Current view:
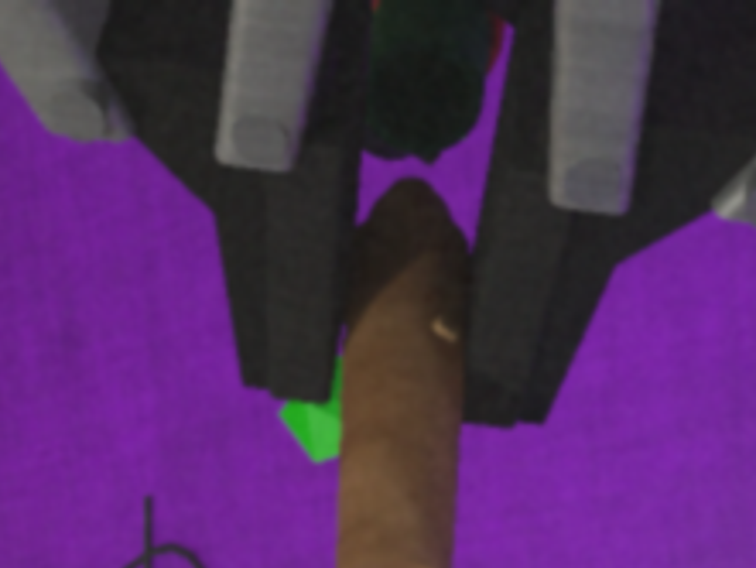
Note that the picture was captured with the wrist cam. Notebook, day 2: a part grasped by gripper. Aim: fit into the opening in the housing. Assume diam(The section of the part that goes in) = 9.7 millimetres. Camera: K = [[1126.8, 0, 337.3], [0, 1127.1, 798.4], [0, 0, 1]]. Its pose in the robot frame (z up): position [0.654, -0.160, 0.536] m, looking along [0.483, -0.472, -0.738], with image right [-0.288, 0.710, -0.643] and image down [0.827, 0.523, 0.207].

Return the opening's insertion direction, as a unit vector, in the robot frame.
[-0.60, -0.57, -0.55]
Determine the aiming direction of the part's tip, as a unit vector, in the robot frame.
[-0.59, -0.62, -0.51]
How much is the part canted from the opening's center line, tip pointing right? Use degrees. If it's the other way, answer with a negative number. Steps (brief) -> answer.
Tip at (410, 198)
30 mm back along its center line: (401, 403)
If it were straight, that would be at (383, 402)
The difference has a component of 18.1 px right
At about 9.59 px/mm, that's 18.1 / 9.59 = 1.9 mm
Its back end leans asin(1.9 / 30) = 4° that way, so its tip points left
=> -4
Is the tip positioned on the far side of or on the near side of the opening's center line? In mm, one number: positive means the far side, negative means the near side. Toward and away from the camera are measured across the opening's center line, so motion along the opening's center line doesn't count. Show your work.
Tip at (410, 198), opening at (421, 100)
Gap along the axis ≈ 4.4 mm
Pushed straight in, it lands at (414, 171)
Its miss has a component of 71.4 px to the far side
Scale that way ≈ 8.28 px/mm
Offset = 71.4 / 8.28 = 8.6 mm
=> 8.6
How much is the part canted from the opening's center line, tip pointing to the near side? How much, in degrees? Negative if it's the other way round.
0
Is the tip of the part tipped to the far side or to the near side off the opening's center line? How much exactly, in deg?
0°
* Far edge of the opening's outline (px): (415, 145)
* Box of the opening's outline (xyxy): [372, 50, 470, 145]
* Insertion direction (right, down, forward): [0.12, -0.91, 0.39]
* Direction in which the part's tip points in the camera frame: [0.06, -0.92, 0.39]
